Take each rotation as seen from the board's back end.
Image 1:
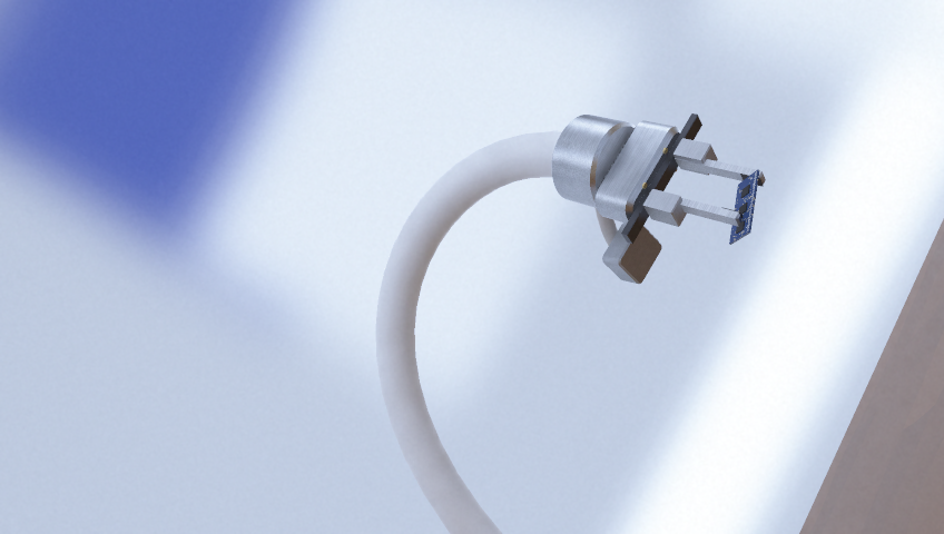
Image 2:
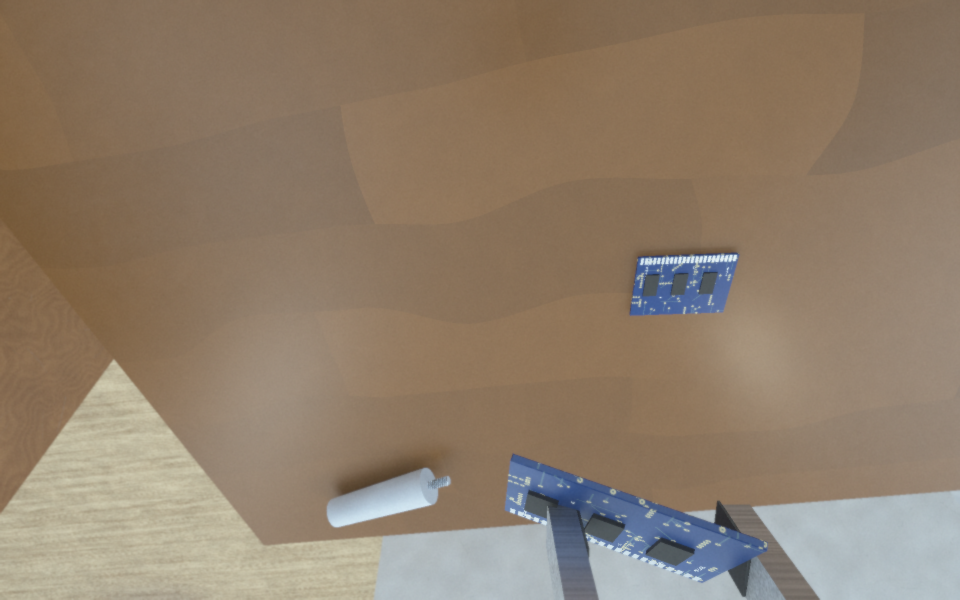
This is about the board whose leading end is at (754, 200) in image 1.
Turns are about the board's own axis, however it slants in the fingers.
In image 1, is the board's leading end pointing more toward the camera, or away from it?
toward

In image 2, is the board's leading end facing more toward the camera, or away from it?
away

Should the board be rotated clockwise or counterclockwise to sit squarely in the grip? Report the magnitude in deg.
20° counterclockwise

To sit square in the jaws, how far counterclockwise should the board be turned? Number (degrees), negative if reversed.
20
